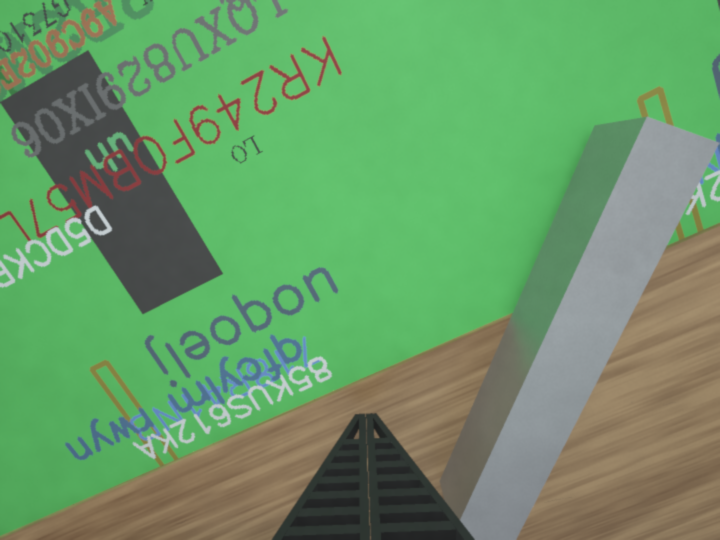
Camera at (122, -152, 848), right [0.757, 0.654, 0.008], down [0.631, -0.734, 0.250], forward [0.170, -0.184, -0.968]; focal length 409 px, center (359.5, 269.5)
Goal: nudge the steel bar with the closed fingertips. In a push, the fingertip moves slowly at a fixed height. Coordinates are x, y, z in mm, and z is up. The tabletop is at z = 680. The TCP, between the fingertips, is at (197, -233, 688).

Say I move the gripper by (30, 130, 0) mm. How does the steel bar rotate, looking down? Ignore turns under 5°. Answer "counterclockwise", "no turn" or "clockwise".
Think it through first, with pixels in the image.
The push goes from (366, 417) to (635, 244).
In the image, it goes mostly right.
The center of mass is at (551, 346). Projected to the push's height, it's at (543, 339).
The push's line passes above the center of mass.
Pushing right, above the center of mass, turns it clockwise.
Answer: clockwise
